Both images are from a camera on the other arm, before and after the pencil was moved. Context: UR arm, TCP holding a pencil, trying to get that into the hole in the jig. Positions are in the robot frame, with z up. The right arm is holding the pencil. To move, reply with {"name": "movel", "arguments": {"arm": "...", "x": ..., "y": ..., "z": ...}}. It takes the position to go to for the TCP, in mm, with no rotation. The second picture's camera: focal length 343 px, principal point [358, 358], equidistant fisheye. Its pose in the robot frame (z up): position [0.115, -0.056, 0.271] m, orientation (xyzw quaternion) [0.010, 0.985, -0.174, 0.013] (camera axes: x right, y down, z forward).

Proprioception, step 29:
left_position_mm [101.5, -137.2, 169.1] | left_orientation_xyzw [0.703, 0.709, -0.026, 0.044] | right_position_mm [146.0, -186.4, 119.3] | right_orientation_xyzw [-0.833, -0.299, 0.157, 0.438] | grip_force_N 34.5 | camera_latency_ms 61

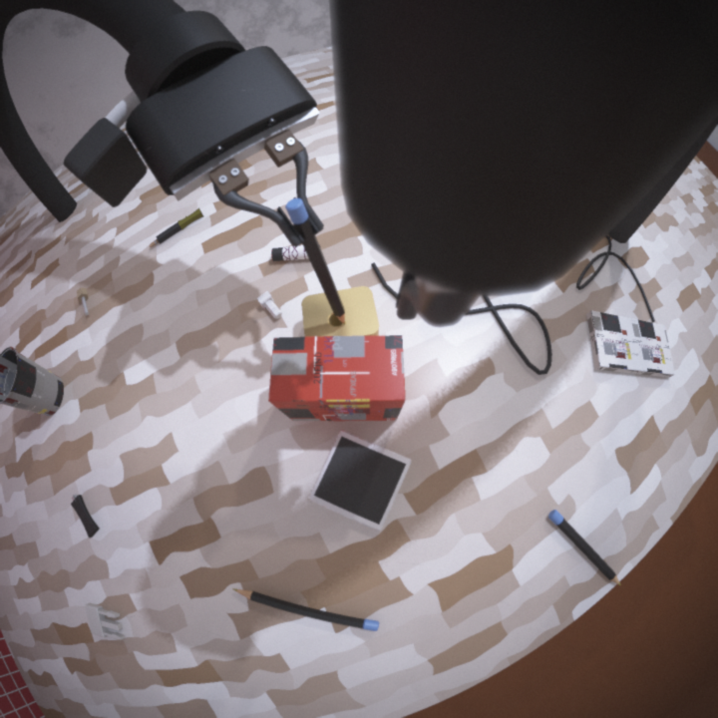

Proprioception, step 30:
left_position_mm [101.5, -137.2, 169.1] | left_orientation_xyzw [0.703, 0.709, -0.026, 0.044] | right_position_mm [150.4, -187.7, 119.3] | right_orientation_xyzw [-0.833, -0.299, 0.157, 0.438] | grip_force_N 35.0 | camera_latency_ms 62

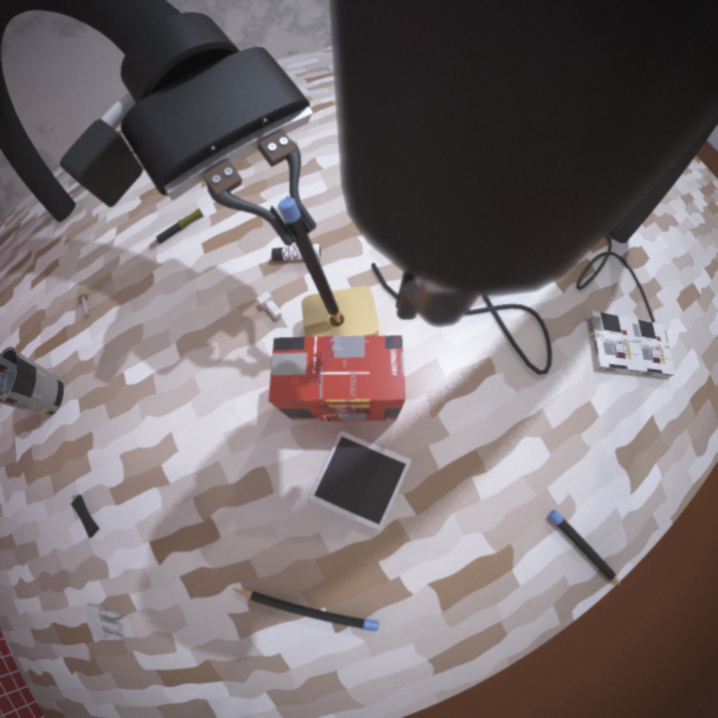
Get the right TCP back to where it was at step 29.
{"name": "movel", "arguments": {"arm": "right", "x": 146.0, "y": -186.4, "z": 119.3}}
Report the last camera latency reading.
62 ms
